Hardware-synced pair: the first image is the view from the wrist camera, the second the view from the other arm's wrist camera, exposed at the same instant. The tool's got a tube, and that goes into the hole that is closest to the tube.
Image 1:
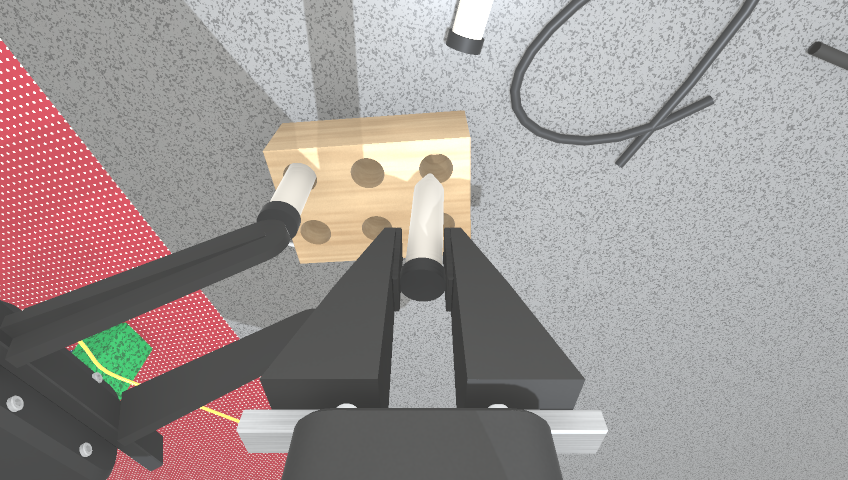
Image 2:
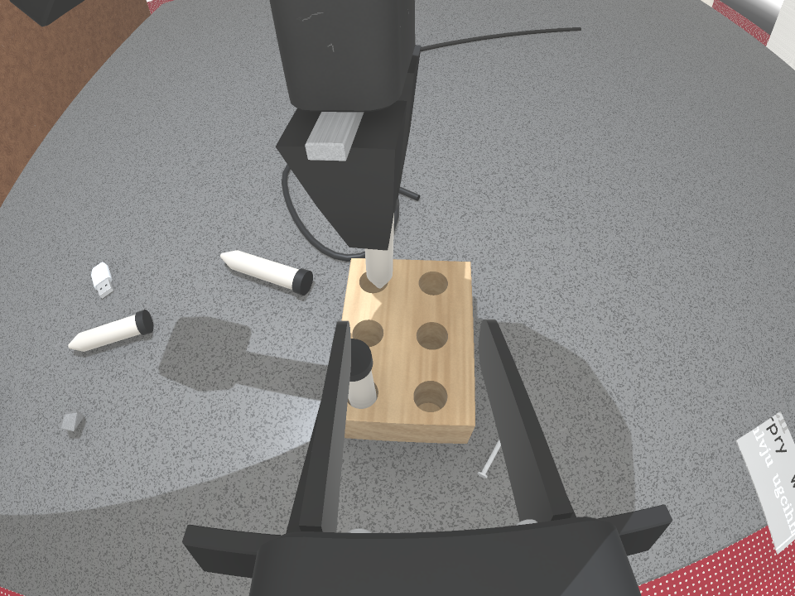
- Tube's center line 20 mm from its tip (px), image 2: (379, 265)
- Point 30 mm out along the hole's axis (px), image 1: (437, 202)
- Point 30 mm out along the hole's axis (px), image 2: (369, 246)
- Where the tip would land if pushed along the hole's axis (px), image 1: (429, 176)

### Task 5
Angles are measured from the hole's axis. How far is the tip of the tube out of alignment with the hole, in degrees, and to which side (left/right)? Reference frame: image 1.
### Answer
3 degrees, right

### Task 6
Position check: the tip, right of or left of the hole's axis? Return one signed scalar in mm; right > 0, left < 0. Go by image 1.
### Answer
-3

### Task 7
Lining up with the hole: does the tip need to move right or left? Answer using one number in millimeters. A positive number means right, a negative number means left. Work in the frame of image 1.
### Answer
3

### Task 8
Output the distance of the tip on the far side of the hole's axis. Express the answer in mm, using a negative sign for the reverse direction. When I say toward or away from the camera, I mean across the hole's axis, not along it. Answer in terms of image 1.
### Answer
4

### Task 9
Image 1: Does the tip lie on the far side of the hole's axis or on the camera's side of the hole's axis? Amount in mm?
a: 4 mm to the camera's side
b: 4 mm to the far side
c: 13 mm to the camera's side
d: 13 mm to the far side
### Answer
b

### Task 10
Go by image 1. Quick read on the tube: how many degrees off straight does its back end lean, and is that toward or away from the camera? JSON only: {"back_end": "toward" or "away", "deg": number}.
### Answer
{"back_end": "away", "deg": 3}

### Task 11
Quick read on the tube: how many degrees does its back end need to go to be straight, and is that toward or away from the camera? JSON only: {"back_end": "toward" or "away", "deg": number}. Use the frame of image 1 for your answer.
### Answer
{"back_end": "toward", "deg": 3}
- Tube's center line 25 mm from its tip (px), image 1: (427, 206)
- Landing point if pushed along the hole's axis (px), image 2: (379, 286)
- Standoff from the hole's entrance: 0 mm
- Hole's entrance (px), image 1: (436, 169)
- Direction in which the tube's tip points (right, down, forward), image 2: [-0.02, 0.51, 0.86]
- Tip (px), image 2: (379, 285)
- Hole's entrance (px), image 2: (373, 281)
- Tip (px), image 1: (429, 176)
